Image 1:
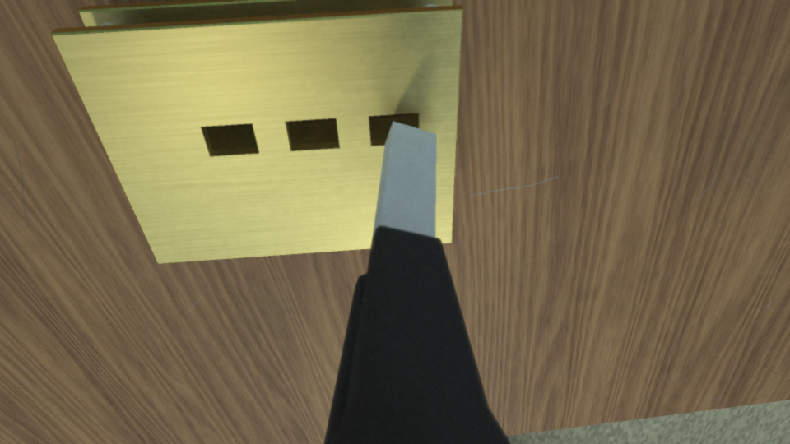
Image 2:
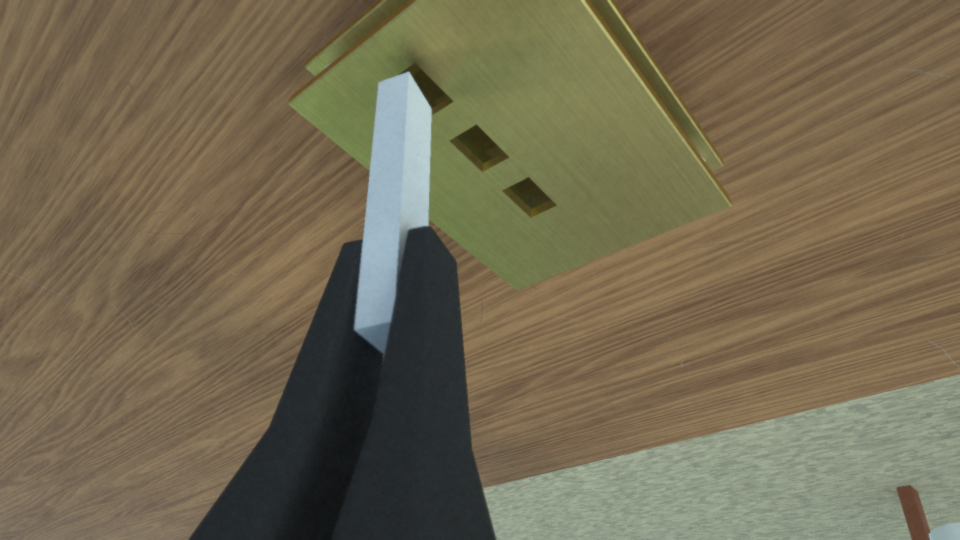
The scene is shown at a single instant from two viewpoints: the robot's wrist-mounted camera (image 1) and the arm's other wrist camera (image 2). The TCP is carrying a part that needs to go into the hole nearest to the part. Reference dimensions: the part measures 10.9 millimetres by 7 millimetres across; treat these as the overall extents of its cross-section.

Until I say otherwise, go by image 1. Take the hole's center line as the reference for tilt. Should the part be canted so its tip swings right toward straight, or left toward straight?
Left
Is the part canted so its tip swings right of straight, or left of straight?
Right
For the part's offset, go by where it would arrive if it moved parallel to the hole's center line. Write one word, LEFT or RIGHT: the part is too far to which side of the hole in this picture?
RIGHT
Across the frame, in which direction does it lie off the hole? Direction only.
right
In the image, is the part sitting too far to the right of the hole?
Yes
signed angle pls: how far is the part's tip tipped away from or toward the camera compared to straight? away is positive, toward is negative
-2°
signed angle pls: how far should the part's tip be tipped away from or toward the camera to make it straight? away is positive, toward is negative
+2°
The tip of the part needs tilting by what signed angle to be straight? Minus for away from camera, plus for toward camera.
-2°
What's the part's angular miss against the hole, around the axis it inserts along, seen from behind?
19 degrees clockwise
